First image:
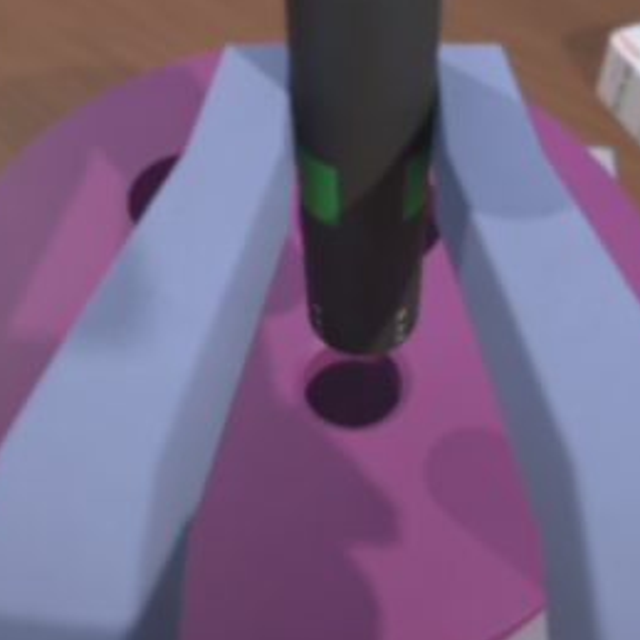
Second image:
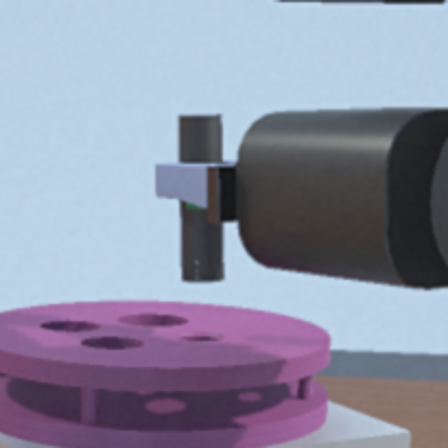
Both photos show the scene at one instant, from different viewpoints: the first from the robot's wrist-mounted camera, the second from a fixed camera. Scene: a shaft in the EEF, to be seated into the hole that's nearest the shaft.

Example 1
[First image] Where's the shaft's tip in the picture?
[363, 309]
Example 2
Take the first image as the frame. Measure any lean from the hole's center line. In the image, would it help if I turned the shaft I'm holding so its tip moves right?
No
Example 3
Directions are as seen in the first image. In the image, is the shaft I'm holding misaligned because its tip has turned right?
Yes
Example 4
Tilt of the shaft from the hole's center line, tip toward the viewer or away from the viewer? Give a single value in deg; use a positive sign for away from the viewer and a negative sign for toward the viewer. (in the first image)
-3
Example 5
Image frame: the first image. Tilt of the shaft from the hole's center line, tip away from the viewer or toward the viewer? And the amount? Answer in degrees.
3° toward
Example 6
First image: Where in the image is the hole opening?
[352, 378]
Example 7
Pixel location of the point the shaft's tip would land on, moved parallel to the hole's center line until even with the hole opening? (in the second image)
[201, 335]
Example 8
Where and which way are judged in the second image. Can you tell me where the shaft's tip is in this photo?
[202, 280]
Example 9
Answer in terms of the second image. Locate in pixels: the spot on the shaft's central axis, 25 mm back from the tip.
[201, 207]
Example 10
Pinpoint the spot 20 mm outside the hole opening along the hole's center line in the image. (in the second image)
[200, 279]
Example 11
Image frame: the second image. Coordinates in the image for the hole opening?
[198, 336]
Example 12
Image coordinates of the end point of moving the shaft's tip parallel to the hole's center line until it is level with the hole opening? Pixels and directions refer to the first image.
[359, 379]
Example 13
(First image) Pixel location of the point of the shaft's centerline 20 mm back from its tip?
[363, 210]
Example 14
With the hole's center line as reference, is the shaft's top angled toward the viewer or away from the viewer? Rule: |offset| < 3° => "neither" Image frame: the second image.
neither
